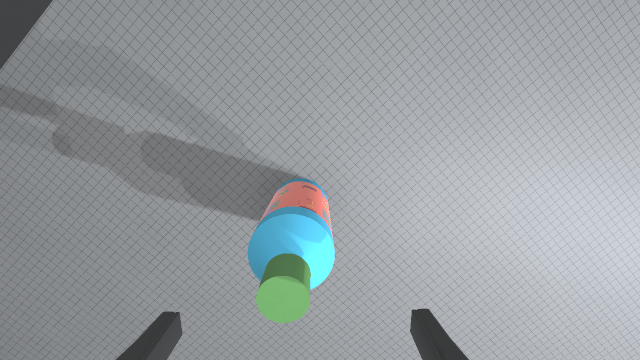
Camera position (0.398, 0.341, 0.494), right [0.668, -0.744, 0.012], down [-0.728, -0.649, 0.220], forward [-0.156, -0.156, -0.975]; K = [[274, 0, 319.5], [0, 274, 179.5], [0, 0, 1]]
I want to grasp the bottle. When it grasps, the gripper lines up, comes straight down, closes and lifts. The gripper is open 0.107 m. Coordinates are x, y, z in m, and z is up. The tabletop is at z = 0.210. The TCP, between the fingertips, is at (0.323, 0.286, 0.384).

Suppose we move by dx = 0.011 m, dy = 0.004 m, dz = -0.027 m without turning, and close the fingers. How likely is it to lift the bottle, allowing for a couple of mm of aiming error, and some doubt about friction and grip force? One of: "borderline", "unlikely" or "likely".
borderline

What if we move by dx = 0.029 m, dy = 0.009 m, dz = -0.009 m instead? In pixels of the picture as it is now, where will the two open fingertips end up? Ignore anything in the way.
(211, 259) and (436, 257)

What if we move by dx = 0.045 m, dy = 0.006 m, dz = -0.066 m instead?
(260, 202) and (418, 201)

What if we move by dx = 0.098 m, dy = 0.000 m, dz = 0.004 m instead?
(322, 170) and (590, 169)

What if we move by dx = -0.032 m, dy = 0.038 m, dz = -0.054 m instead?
(144, 260) and (307, 259)

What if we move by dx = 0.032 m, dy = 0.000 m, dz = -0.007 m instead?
(229, 267) and (453, 265)

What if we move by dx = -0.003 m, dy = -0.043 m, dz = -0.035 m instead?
(263, 324) and (436, 322)

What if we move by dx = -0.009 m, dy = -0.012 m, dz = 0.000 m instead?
(190, 348) and (414, 345)

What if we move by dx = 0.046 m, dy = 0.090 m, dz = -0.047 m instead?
(137, 115) and (329, 114)
